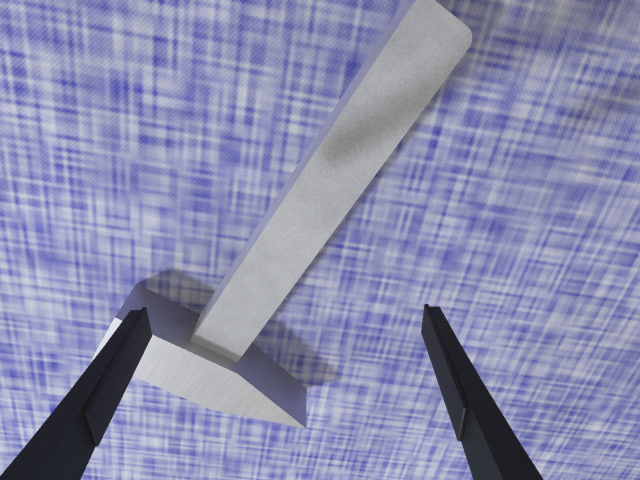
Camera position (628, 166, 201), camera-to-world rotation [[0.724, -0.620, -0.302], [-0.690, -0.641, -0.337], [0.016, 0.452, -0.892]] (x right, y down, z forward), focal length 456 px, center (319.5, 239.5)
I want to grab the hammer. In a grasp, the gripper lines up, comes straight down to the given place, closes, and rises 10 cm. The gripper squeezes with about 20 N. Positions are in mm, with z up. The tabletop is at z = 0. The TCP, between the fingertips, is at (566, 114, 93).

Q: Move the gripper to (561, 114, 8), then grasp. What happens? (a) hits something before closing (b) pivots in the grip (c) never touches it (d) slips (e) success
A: b

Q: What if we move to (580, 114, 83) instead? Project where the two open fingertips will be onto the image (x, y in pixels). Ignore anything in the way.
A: (189, 273) and (451, 270)

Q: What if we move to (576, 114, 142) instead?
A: (96, 454) and (519, 447)
